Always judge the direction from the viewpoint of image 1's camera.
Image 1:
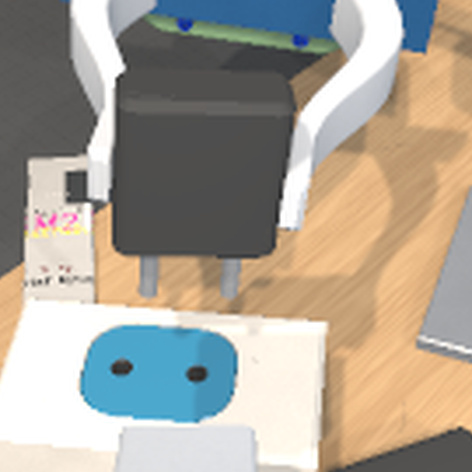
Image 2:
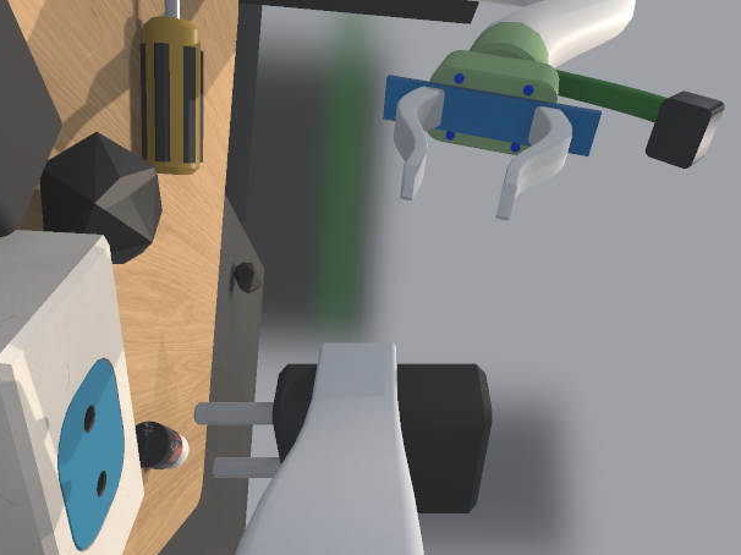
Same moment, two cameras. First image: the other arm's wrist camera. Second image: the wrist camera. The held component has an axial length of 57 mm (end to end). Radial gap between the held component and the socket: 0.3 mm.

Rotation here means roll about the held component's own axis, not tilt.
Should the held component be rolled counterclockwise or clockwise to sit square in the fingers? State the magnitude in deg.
Clockwise, 12°
